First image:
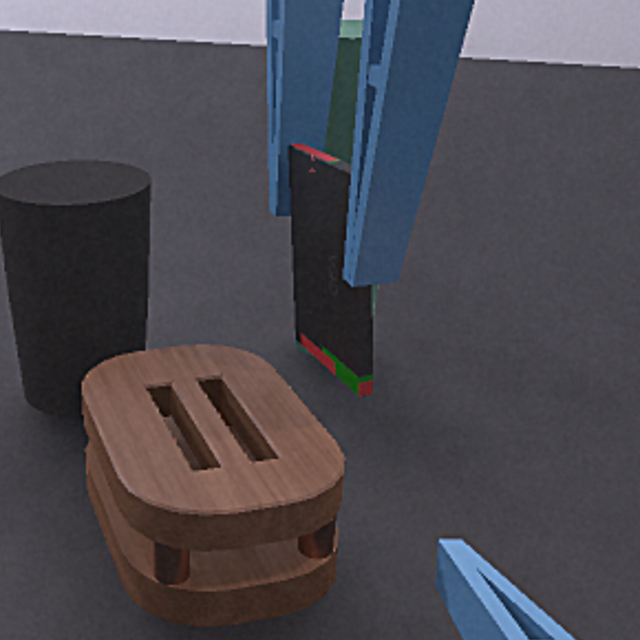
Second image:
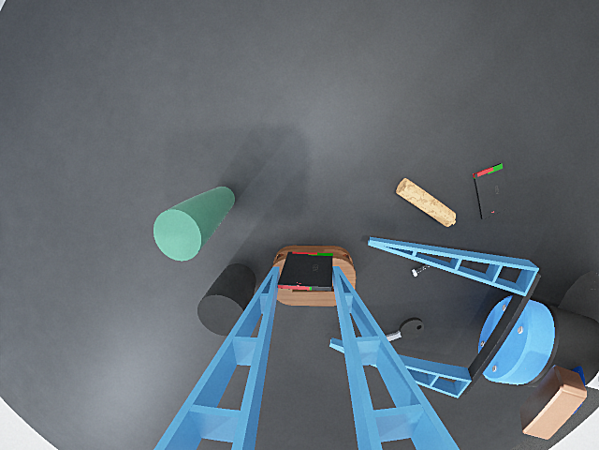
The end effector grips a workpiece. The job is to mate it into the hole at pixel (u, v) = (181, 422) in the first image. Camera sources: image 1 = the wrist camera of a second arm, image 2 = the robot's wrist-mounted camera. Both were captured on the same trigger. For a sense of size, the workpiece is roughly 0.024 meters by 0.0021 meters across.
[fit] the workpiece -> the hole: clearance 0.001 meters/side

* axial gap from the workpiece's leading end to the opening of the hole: 4.6 mm
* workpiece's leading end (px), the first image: [331, 365]
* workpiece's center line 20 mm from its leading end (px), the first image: [328, 240]
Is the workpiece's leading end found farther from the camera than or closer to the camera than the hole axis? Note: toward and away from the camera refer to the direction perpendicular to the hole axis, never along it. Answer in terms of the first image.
farther
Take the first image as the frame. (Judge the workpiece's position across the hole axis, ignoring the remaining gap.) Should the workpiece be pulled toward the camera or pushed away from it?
pulled
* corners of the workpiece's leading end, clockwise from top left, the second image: [288, 251], [333, 253], [332, 256], [288, 254]
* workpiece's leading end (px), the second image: [310, 254]
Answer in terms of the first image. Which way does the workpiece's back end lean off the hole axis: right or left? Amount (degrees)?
5° left
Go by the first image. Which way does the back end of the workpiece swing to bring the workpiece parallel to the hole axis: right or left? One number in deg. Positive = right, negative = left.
+5
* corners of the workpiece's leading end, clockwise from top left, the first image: [295, 340], [307, 338], [372, 394], [359, 397]
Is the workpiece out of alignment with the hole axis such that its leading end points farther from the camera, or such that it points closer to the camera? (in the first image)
closer
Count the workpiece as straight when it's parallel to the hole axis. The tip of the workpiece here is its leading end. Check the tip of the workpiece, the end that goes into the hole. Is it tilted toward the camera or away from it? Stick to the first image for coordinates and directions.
Toward the camera
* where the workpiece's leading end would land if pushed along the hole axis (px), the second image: [310, 250]
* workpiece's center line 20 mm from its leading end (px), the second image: [306, 273]
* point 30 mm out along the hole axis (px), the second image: [314, 320]
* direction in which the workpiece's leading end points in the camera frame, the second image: [0.12, -0.37, 0.92]
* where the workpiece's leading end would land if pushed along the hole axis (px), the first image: [329, 392]
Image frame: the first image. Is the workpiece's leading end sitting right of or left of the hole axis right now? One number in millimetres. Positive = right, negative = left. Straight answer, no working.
+22.1
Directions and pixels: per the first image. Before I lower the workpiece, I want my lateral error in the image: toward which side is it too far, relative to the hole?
The right.
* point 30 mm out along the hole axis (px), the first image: [180, 229]
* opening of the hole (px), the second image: [314, 289]
